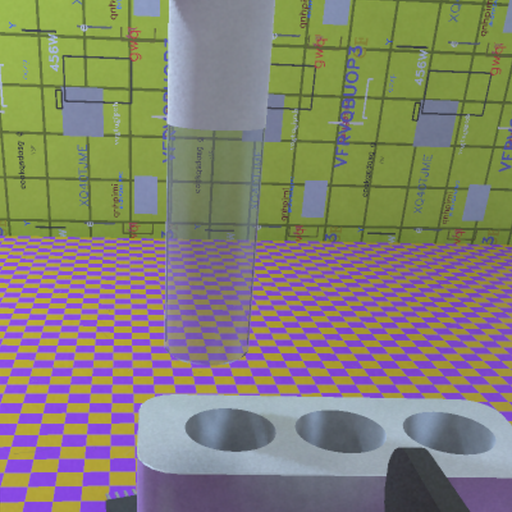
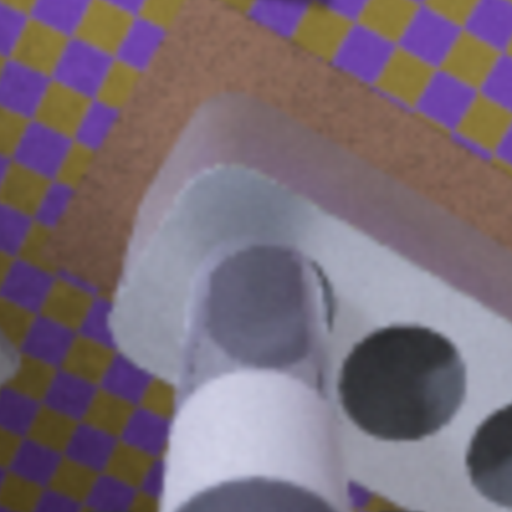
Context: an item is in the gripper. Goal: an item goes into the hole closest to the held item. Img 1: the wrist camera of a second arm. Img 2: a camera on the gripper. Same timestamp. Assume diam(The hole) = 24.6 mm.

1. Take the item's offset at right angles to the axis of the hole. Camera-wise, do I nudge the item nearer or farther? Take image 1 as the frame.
nearer

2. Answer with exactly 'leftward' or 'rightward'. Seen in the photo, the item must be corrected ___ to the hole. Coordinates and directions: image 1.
rightward
